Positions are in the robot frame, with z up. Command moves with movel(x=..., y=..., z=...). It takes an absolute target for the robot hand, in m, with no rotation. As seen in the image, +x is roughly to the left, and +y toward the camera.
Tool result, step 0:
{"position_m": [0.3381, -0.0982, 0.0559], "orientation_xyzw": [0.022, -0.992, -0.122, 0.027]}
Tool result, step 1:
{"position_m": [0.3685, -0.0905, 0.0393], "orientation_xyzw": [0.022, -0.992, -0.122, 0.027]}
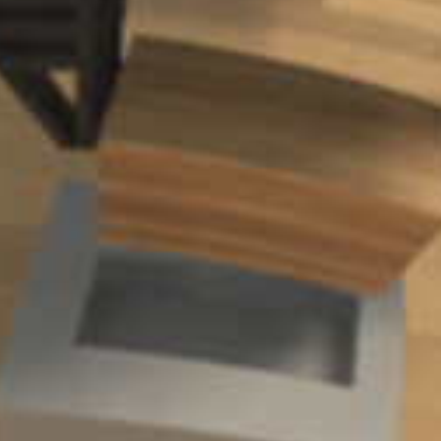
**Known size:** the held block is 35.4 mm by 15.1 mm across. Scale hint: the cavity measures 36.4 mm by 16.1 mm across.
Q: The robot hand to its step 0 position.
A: movel(x=0.3381, y=-0.0982, z=0.0559)
